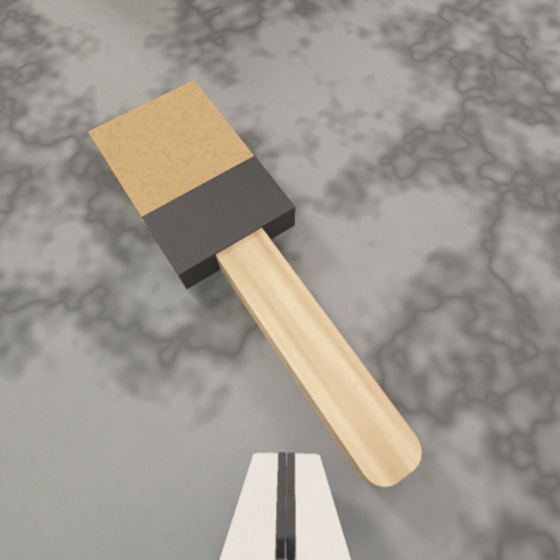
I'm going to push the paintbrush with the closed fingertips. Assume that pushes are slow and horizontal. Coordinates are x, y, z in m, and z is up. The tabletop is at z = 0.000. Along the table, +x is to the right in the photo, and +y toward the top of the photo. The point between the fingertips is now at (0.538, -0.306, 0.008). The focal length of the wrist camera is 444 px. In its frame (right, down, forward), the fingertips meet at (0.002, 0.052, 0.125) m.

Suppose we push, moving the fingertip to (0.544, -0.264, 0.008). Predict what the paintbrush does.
It slides, and turns counterclockwise by about 15° (seen from above).

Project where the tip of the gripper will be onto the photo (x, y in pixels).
(304, 318)

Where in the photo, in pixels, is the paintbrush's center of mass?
(231, 235)
